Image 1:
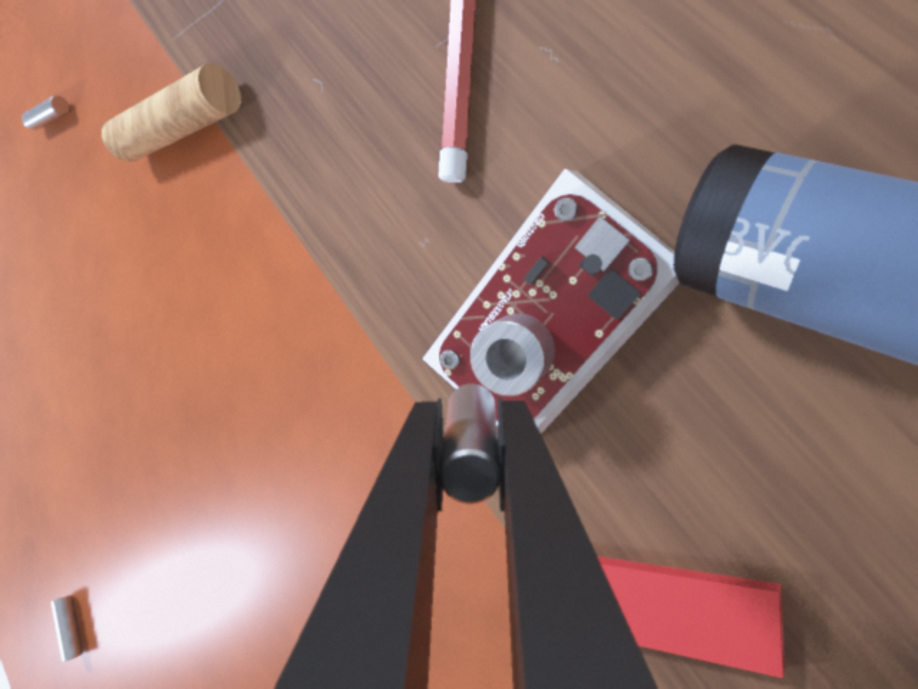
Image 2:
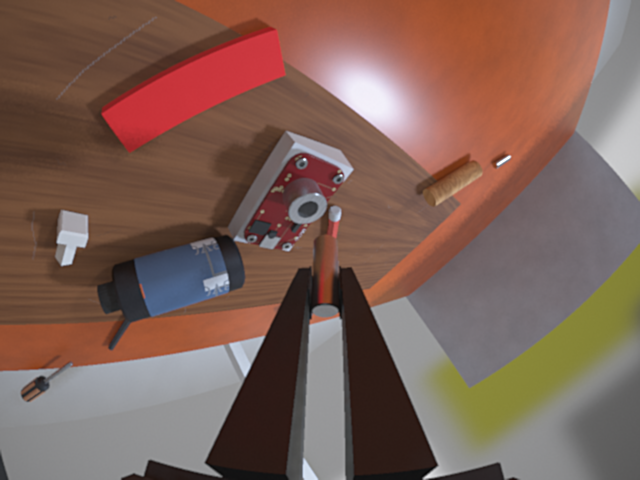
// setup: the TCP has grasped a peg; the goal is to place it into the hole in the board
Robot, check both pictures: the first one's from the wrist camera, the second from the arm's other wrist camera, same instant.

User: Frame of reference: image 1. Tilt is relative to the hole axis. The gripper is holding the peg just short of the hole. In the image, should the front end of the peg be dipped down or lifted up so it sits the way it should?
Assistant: down
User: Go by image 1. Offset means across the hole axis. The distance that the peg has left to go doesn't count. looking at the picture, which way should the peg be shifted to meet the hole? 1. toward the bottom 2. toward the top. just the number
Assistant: 2
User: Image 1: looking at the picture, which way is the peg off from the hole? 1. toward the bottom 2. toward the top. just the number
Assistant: 1
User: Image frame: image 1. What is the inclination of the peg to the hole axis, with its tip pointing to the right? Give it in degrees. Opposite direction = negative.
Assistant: -20
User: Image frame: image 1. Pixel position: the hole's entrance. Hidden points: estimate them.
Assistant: (505, 359)
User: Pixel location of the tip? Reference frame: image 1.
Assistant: (471, 404)
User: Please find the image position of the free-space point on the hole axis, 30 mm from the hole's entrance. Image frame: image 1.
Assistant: (467, 388)
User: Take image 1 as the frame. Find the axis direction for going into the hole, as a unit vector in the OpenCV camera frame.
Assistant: [0.37, -0.20, 0.91]
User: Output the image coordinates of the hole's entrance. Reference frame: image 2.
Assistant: (308, 209)
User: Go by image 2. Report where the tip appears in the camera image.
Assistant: (325, 242)
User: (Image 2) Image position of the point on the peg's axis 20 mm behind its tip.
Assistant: (325, 277)
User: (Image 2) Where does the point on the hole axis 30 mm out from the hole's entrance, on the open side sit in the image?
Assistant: (327, 252)
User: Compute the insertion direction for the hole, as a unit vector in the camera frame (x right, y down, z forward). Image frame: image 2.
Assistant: [-0.33, -0.72, 0.61]
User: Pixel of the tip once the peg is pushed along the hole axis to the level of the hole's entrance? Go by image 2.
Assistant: (307, 203)
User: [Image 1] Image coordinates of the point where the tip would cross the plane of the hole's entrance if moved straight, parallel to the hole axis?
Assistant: (505, 375)
